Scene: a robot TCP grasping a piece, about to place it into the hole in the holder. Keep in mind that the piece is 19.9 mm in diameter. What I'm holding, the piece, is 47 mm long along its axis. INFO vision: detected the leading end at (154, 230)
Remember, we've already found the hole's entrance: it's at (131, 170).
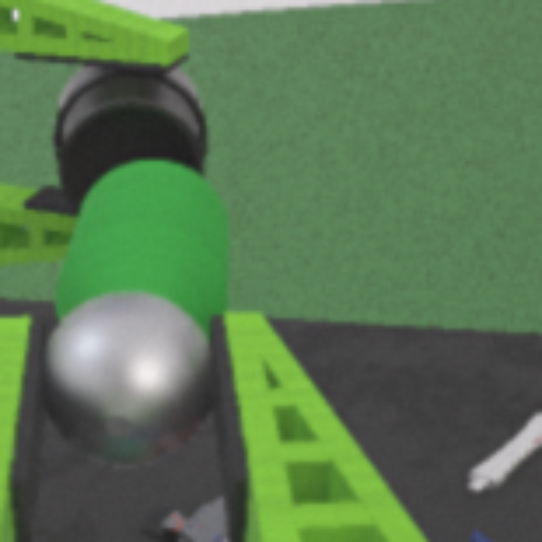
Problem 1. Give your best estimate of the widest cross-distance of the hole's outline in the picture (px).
130 px

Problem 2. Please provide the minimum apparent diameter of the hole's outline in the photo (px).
121 px

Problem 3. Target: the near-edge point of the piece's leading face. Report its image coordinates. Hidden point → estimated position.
(151, 162)

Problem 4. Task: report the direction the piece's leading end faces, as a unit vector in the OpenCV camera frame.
[0.11, -0.38, 0.92]

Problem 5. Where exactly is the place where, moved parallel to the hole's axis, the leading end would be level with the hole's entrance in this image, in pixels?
(148, 158)

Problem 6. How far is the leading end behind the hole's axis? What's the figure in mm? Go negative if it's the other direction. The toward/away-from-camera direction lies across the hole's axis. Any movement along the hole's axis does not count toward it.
-1.8

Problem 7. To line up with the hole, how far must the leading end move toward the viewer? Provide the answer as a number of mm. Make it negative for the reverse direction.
-1.8

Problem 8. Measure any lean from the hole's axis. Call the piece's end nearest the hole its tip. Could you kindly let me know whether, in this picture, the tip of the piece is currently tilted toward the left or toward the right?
The tip is tilted toward the right.

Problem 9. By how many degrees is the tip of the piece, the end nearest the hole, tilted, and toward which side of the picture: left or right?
6° to the right

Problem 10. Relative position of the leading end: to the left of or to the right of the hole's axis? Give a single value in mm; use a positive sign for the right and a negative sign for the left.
2.7

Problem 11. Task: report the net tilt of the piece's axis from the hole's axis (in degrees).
6 degrees
